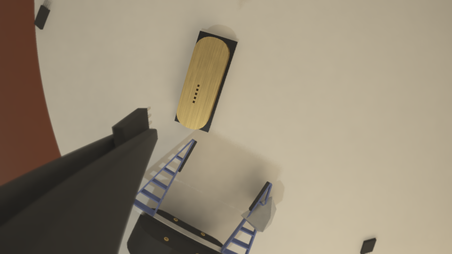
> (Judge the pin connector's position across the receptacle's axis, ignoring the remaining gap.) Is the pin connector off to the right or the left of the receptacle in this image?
The left

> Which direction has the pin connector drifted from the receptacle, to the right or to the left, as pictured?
It has drifted to the left.

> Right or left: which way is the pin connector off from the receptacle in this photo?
It's off to the left.

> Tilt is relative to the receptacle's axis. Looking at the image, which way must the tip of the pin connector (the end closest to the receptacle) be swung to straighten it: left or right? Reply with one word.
right

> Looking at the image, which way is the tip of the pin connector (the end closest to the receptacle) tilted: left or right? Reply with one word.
left

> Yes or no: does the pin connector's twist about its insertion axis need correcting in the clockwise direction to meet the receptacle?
Yes

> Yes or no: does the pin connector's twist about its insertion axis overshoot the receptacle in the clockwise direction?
No
